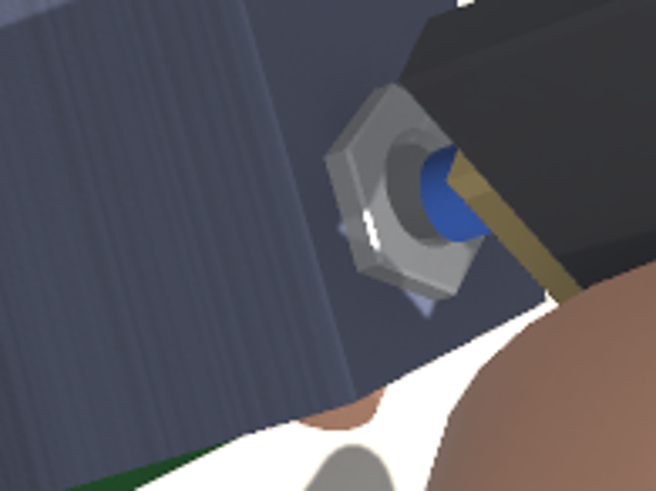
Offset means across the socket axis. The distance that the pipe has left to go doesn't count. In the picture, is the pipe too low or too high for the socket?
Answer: It's too low in the picture.
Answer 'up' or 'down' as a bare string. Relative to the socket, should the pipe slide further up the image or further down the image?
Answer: up
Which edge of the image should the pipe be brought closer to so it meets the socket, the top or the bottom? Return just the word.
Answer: top
